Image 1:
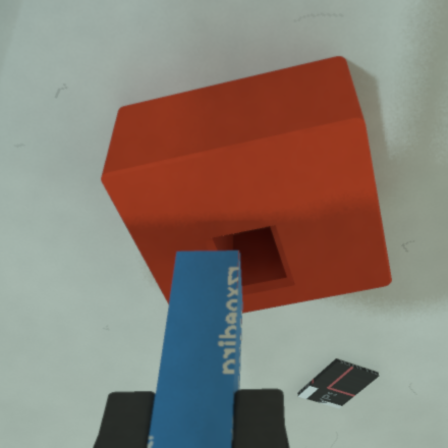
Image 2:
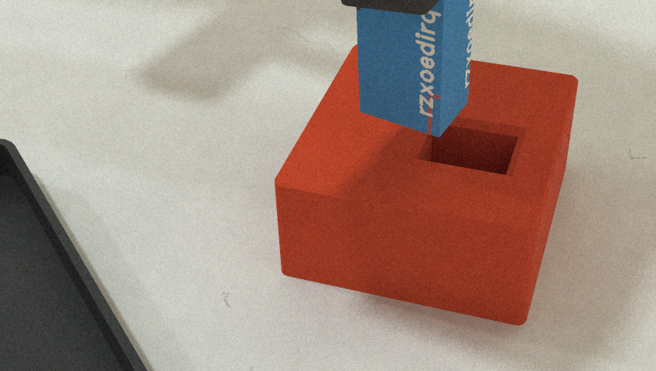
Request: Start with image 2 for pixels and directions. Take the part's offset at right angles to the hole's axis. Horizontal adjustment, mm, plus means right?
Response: 14.3 mm
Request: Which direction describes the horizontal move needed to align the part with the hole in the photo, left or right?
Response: Right
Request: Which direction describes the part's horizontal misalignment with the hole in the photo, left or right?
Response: Left
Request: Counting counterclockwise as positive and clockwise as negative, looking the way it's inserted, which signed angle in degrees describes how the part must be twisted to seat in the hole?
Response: 13°
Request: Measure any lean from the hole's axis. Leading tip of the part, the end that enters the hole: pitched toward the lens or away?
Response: Away
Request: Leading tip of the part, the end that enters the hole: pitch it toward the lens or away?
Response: Toward the lens
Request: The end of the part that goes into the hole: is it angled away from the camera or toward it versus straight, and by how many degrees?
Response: Away from the camera, 3°
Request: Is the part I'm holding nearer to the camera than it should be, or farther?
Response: It's nearer than it should be.
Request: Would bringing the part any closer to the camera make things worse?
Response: Yes
